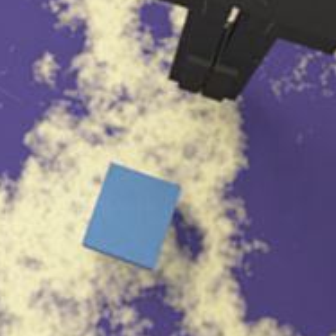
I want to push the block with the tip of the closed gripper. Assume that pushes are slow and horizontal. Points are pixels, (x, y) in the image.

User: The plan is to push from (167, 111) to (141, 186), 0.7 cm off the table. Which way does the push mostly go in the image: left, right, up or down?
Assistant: down

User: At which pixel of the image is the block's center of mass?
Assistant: (131, 217)

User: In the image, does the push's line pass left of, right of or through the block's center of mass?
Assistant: Through it

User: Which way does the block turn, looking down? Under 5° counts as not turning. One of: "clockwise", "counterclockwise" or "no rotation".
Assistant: no rotation
